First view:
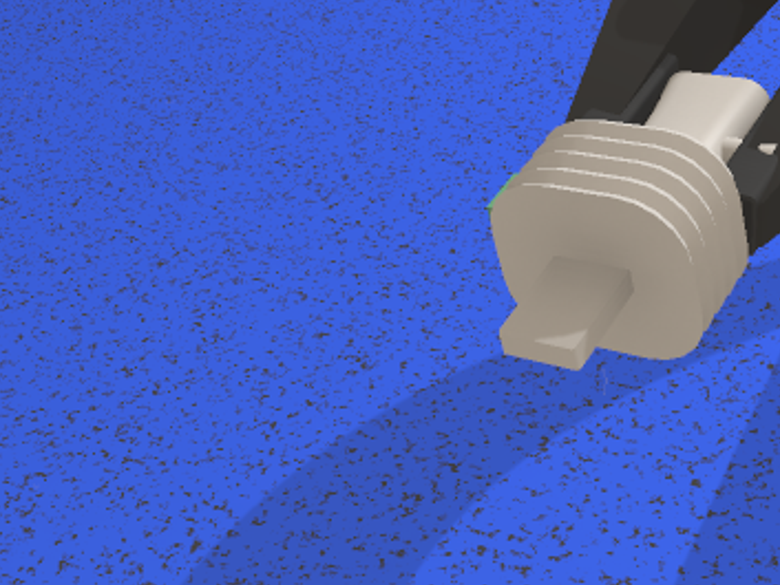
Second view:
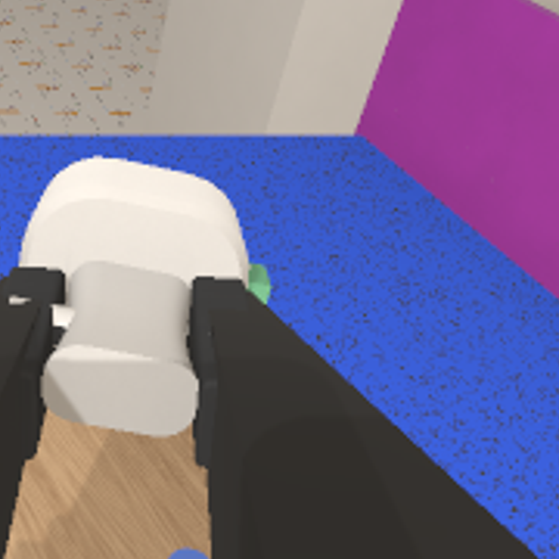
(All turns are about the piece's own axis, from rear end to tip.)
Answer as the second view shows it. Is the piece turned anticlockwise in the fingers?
no
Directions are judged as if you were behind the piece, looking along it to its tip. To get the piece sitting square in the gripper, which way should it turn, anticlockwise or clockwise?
anticlockwise
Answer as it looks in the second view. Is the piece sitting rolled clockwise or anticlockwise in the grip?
clockwise
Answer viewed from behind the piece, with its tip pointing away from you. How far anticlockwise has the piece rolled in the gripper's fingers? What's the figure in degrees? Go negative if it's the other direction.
-8
